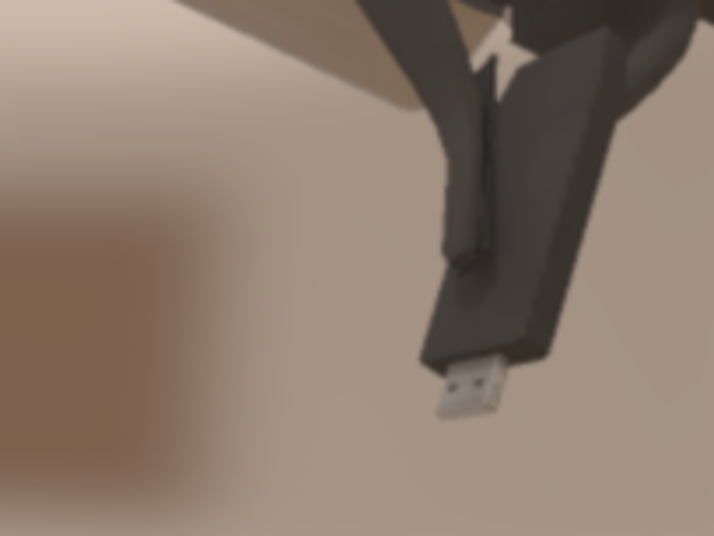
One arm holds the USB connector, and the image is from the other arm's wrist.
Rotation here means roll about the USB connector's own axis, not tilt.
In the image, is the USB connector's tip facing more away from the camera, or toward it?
toward
